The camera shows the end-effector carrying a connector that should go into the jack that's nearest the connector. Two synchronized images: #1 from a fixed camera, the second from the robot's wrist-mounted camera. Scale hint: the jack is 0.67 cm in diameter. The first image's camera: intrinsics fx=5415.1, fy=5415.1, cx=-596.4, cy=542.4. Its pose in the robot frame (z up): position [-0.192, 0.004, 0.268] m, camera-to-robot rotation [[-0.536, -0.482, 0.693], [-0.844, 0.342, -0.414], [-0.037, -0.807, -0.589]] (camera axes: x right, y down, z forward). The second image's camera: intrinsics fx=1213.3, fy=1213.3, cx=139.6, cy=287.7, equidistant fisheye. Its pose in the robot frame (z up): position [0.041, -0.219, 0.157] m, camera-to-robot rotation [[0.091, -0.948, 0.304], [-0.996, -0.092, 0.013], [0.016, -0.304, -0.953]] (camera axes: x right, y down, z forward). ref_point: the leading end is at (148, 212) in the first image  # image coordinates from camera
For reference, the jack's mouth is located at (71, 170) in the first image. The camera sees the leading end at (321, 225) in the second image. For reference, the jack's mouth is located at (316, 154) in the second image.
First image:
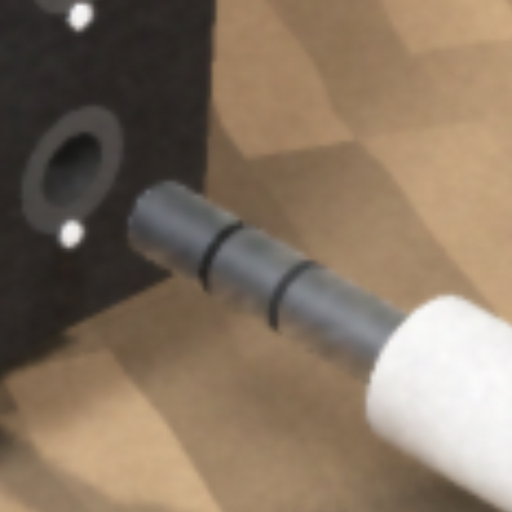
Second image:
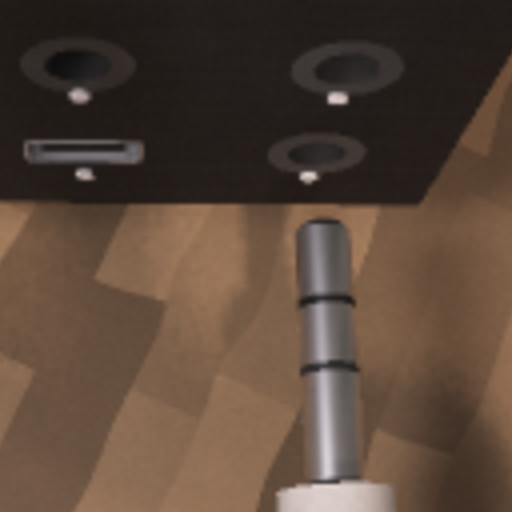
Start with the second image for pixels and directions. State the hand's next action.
It's lined up and straight, so push it straight in.
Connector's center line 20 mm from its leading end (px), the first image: (328, 316)
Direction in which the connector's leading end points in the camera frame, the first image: [-0.62, -0.44, 0.65]
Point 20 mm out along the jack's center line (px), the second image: (325, 321)
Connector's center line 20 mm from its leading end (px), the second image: (331, 399)
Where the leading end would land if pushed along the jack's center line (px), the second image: (317, 153)
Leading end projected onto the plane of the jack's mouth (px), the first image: (73, 168)
